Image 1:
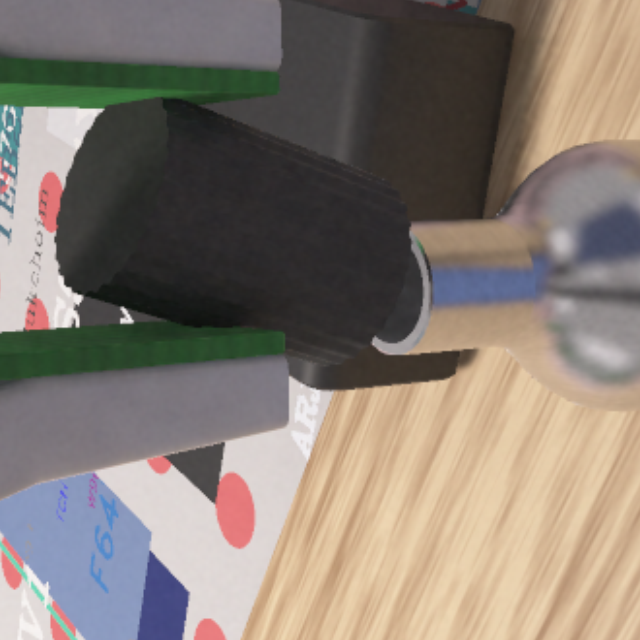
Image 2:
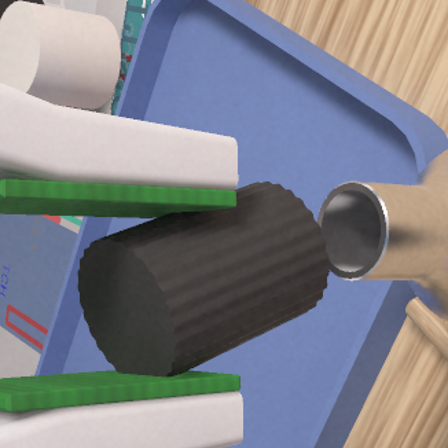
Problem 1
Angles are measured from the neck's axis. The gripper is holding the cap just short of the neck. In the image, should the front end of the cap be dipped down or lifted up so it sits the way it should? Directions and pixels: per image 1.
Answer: up
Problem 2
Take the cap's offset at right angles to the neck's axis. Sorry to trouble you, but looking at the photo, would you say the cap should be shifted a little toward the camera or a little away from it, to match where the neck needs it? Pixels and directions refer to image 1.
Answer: away
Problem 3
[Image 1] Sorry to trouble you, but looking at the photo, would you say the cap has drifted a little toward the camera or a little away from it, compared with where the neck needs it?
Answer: toward
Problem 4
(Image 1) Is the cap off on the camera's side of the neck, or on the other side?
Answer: the camera's side
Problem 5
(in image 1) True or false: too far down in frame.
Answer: False
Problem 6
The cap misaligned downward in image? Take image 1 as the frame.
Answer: No
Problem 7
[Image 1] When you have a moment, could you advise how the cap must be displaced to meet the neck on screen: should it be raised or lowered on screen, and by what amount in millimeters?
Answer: Lowered, 2.3 mm
